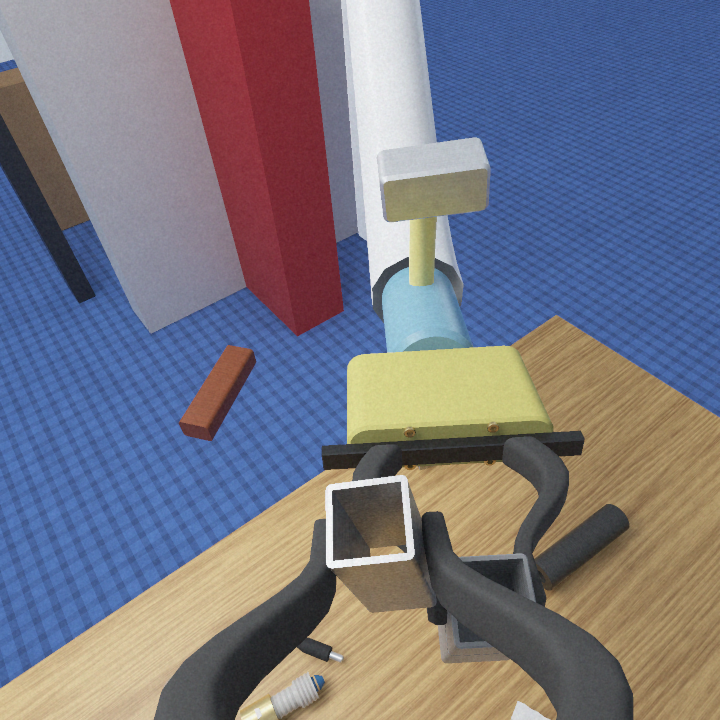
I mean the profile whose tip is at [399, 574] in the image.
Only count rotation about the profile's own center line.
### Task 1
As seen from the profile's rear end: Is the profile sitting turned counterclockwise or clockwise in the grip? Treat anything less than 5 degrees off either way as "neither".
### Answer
neither
